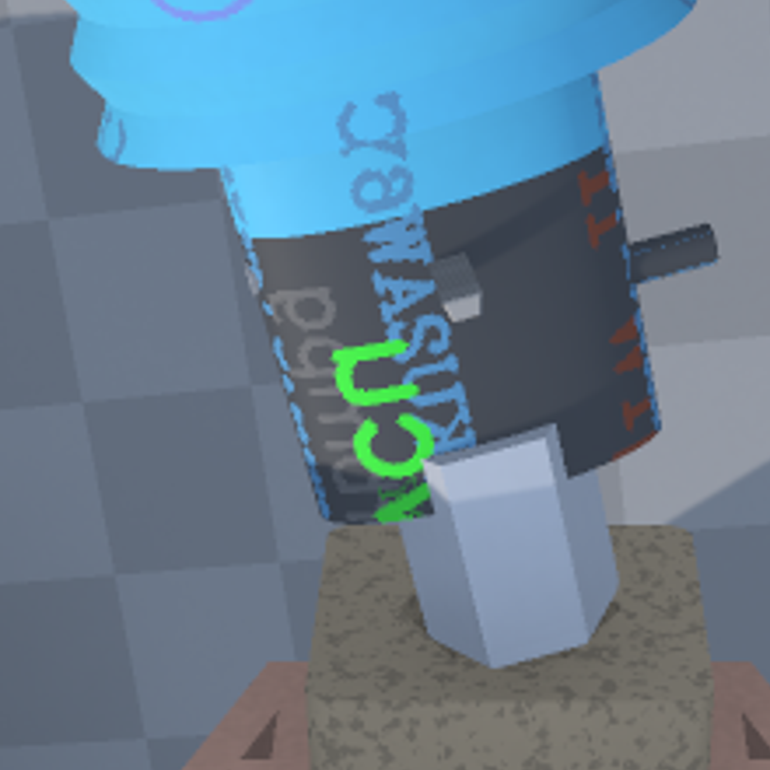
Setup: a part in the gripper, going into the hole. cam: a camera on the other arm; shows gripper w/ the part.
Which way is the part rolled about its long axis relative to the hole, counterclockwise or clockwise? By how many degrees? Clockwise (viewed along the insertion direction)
10 deg counterclockwise
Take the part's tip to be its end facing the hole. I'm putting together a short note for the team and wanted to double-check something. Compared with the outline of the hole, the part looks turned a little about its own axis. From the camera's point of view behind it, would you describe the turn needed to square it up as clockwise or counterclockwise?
Clockwise
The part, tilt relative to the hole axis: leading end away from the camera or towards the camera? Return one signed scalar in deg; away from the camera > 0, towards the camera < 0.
2
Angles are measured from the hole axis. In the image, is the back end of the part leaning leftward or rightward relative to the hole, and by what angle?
Leftward, 12°
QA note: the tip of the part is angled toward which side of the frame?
Right
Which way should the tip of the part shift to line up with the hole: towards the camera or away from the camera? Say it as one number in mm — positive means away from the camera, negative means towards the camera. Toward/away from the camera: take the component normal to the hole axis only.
2.7
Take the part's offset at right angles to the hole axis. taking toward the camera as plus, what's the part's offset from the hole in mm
+2.7 mm
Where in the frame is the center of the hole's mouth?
(509, 608)
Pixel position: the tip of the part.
(525, 616)
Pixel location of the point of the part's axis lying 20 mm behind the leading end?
(437, 243)
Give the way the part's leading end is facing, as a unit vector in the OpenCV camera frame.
[0.20, 0.78, 0.59]
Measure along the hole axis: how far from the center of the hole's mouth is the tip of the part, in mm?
1.1 mm
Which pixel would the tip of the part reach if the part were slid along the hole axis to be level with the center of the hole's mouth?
(525, 634)
